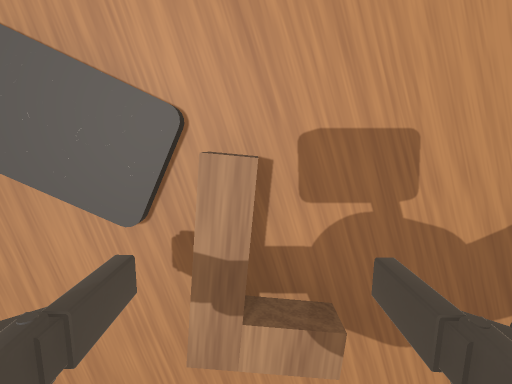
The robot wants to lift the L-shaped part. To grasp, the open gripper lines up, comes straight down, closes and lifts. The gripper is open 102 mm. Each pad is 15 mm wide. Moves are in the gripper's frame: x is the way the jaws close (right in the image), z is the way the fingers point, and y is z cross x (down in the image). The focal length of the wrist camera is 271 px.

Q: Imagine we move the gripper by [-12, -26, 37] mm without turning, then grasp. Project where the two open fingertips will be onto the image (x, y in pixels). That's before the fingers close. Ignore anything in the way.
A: [141, 198] and [326, 200]

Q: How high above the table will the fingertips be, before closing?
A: 12 mm

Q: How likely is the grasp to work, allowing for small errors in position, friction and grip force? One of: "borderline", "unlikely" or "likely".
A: likely

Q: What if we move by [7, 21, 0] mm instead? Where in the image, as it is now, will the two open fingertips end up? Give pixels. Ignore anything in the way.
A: [155, 319] and [384, 321]

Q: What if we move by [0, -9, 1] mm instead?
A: [135, 253] and [373, 255]
